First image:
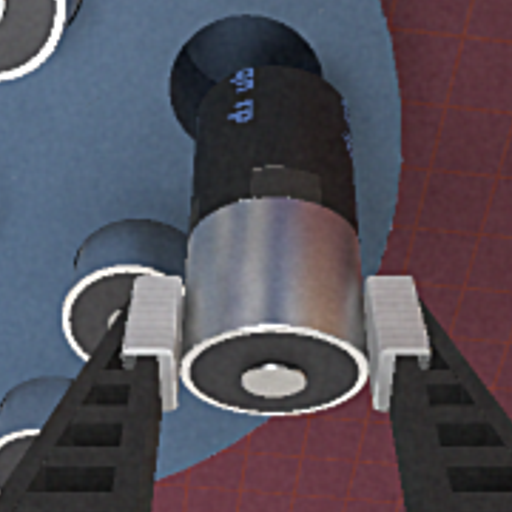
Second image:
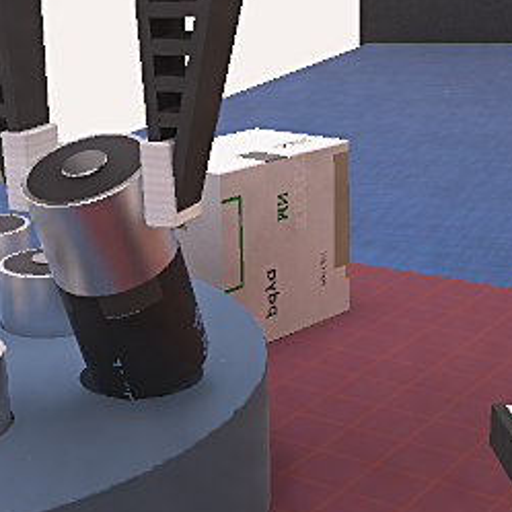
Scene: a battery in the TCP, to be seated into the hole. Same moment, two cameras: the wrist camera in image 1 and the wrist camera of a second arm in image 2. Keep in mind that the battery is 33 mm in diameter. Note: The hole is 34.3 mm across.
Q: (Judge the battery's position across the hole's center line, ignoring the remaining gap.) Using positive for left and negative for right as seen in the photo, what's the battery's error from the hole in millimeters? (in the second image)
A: -2.3 mm

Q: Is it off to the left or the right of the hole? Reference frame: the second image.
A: right

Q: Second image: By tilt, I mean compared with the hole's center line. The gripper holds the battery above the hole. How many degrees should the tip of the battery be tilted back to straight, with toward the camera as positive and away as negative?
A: +17°

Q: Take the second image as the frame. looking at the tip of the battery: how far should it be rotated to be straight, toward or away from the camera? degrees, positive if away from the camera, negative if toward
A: -17°

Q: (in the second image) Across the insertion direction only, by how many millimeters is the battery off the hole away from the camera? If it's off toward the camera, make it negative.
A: -6.7 mm

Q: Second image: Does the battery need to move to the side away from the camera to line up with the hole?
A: Yes

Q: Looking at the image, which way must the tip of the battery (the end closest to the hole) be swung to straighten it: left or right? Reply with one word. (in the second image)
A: left

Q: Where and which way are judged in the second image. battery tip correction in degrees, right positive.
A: -12
